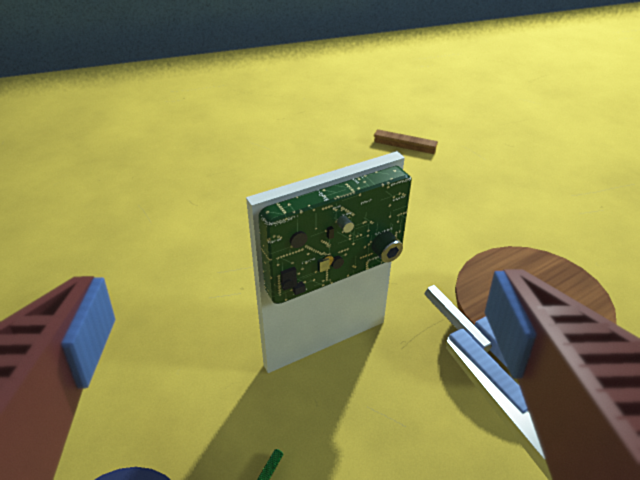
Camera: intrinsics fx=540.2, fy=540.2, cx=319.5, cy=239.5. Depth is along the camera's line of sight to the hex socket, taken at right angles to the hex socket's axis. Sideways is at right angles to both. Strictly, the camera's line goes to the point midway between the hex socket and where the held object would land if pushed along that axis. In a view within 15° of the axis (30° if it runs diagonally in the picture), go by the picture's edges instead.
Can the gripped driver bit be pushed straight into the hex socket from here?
Yes. It's lined up and straight, so push it straight in.
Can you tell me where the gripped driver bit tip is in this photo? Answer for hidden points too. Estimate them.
x=429, y=290
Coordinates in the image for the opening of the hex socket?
x=392, y=252
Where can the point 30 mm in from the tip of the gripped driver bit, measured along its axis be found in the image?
x=478, y=341
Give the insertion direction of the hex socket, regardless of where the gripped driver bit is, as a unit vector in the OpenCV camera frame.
[-0.48, -0.58, 0.66]
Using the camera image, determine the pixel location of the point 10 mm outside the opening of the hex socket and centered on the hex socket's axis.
x=405, y=266
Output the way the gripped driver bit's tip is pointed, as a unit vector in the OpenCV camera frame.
[-0.48, -0.58, 0.66]
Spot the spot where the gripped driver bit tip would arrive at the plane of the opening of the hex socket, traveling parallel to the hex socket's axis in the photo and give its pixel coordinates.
x=392, y=252
